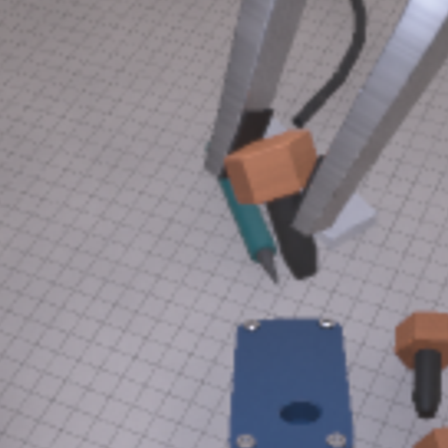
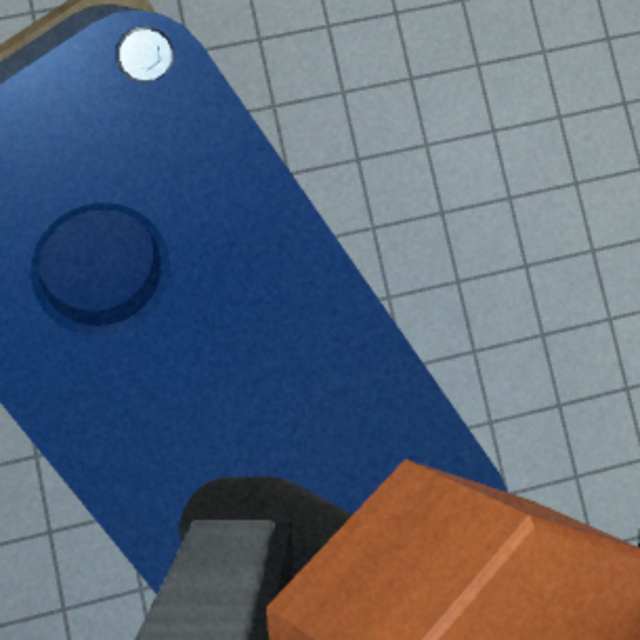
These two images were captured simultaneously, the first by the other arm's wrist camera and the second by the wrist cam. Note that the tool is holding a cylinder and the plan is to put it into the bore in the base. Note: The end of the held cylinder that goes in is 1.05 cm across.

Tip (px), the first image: (306, 275)
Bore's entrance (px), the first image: (300, 411)
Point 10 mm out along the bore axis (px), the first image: (299, 385)
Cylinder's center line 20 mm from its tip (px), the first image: (286, 210)
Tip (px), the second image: (218, 519)
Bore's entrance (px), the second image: (101, 269)
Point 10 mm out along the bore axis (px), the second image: (109, 289)
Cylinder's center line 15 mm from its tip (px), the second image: (320, 581)
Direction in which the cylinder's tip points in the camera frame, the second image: [-0.65, -0.10, 0.75]
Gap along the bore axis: 40.0 mm
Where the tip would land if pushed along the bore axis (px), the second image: (160, 386)
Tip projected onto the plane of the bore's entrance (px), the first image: (306, 384)
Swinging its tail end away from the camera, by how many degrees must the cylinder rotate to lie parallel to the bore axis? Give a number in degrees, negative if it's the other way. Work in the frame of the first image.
-12
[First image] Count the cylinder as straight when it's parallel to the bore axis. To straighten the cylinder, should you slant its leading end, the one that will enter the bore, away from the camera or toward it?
away
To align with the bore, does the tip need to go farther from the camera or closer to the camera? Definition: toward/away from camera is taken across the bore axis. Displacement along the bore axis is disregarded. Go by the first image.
Closer
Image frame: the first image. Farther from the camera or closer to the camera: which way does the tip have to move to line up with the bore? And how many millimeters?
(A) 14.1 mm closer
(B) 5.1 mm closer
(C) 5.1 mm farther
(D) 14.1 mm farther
A
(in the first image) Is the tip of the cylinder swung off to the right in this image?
Yes.
